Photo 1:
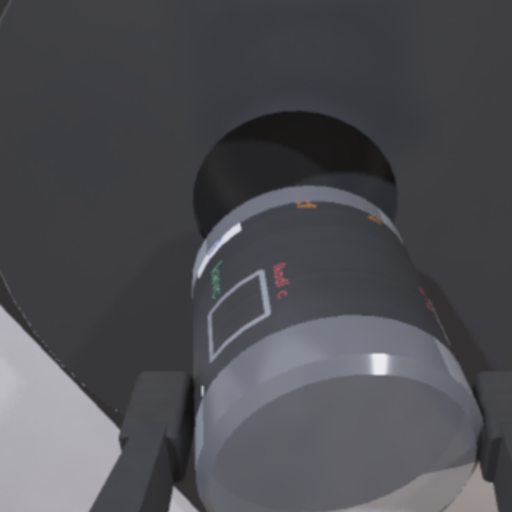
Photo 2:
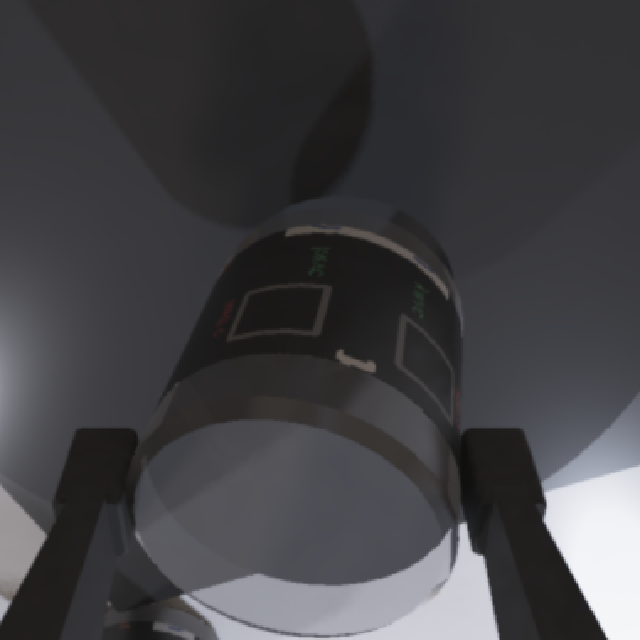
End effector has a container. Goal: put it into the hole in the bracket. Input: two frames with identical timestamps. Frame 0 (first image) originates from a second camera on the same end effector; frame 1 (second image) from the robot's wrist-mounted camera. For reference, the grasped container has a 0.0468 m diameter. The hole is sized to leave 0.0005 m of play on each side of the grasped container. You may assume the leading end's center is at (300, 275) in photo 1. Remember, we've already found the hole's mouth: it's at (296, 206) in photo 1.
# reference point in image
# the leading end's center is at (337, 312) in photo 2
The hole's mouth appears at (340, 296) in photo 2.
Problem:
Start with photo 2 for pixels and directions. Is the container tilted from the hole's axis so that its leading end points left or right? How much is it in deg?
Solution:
7° right
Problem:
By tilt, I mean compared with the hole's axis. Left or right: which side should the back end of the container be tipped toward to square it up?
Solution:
Right
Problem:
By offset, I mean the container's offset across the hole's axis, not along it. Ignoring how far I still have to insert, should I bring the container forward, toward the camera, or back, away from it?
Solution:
I should bring it back.
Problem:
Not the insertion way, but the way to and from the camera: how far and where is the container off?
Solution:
8 mm too close to the camera
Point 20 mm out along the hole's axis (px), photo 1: (296, 254)
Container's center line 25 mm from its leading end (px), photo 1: (317, 350)
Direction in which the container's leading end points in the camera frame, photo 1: [-0.17, -0.53, 0.83]
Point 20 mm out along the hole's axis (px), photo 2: (339, 355)
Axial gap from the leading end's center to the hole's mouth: 17 mm
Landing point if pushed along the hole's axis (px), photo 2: (338, 265)
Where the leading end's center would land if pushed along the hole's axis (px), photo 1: (299, 234)
